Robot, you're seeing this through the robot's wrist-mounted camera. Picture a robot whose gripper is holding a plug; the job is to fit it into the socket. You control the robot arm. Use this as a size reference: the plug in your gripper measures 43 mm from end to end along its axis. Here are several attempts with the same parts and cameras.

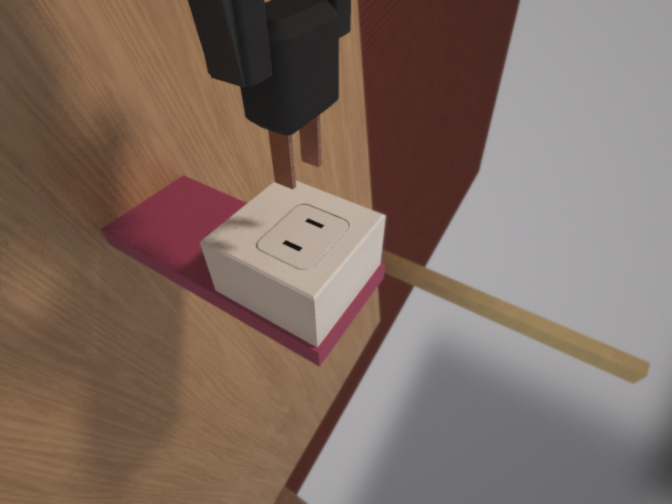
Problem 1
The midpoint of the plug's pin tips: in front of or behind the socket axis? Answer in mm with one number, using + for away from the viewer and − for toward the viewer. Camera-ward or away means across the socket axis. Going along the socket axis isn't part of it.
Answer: 0.0
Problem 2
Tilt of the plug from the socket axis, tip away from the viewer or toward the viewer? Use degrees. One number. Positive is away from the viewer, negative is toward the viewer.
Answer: 0
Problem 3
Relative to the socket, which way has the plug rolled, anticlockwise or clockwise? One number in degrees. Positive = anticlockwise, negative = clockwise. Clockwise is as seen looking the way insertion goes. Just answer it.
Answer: 0

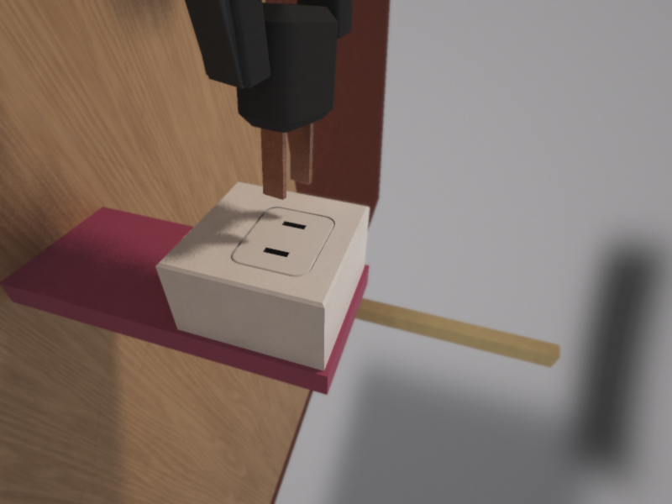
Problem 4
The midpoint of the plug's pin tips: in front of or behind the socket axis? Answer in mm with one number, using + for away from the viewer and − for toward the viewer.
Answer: 7.3
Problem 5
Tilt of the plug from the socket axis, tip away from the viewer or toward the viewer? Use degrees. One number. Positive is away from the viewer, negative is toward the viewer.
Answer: -8
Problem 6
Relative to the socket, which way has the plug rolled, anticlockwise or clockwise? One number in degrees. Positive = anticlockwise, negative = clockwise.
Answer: -11

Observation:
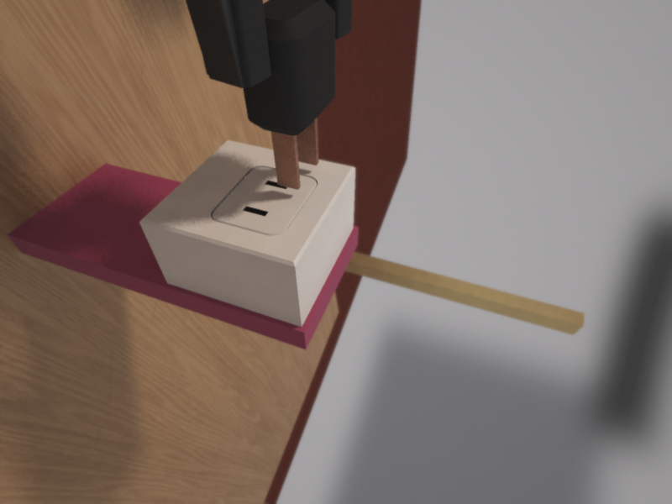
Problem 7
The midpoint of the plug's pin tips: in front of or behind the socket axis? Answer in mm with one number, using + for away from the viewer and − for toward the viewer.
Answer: 6.2
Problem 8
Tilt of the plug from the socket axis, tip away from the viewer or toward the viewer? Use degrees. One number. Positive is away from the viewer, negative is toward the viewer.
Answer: 0
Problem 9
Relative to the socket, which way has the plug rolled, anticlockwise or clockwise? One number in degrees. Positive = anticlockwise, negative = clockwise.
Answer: -1

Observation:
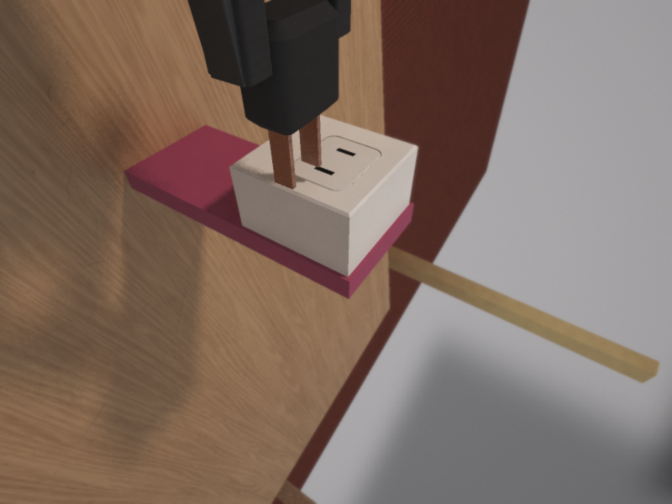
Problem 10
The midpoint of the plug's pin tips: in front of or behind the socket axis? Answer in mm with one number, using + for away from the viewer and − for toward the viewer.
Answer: -14.1
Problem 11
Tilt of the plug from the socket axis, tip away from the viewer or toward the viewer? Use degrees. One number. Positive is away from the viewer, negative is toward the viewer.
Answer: 0
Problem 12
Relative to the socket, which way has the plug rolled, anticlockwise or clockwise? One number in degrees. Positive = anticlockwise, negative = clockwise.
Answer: 1
